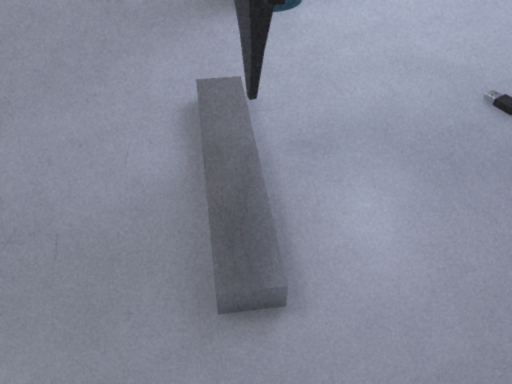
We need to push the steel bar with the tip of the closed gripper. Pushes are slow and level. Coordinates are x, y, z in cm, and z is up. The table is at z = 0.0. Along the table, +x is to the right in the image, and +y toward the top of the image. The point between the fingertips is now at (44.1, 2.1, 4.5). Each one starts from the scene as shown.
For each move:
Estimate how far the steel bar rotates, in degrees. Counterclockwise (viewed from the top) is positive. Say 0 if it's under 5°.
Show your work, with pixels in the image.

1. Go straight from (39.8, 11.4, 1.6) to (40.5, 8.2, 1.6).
Center of mass: (231, 169)
Path: (207, 69) to (212, 87)
Looking along the push, its line passes 0.1 cm left of the center of mass.
That leaves almost no lever to turn it.
Answer: 0

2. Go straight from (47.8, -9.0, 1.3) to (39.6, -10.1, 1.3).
Center of mass: (231, 169)
Path: (310, 238) to (178, 251)
Looking along the push, its line passes 7.6 cm left of the center of mass.
Pushing on the left turns it clockwise.
Answer: -26

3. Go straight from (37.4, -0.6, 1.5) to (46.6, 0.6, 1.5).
Center of mass: (231, 169)
Path: (163, 151) to (284, 142)
Looking along the push, its line passes 2.2 cm left of the center of mass.
Pushing on the left turns it clockwise.
Answer: -31
